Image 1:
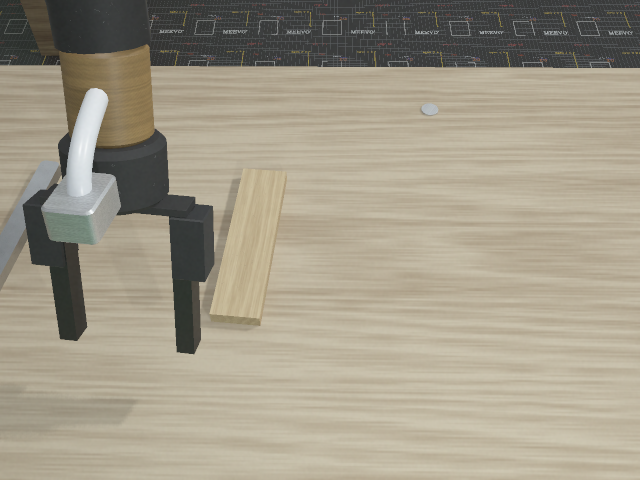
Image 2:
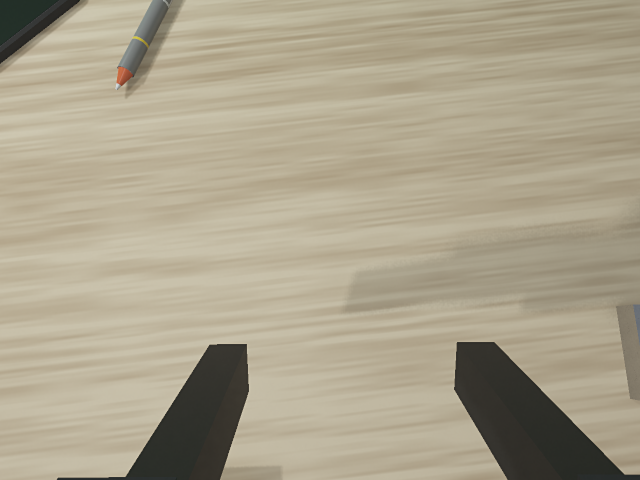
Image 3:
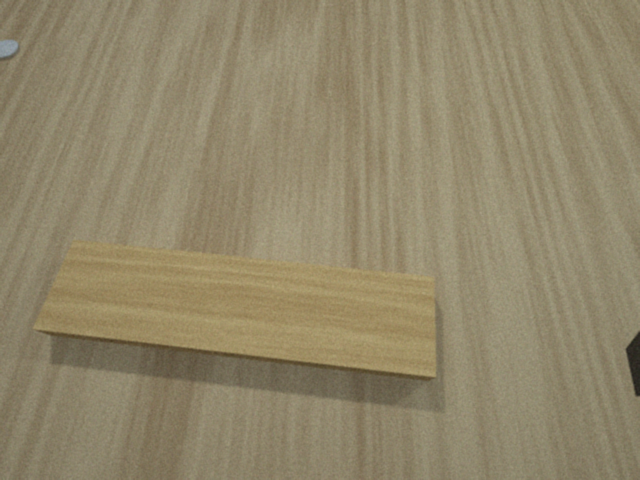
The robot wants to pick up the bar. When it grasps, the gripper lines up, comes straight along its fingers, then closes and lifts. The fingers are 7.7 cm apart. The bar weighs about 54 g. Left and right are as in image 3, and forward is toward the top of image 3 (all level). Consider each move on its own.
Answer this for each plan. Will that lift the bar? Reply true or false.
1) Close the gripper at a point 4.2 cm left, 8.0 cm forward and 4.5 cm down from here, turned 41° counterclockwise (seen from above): false
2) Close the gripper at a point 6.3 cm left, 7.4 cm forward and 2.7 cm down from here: false
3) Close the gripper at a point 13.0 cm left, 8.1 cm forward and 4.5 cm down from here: true
